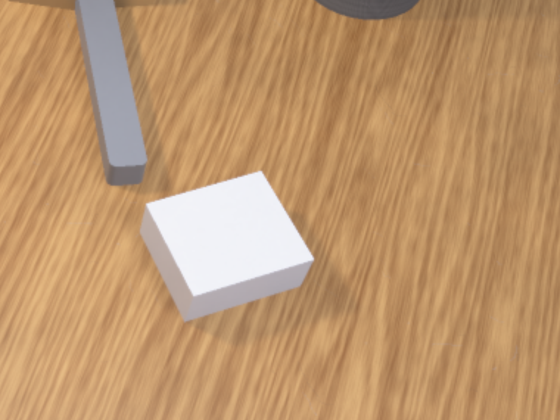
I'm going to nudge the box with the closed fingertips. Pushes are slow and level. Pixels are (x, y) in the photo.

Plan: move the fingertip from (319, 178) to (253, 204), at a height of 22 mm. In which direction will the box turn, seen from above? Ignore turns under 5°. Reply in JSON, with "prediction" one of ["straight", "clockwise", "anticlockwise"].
{"prediction": "anticlockwise"}

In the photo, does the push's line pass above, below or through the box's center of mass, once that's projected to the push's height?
Above it

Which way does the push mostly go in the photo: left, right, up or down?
left
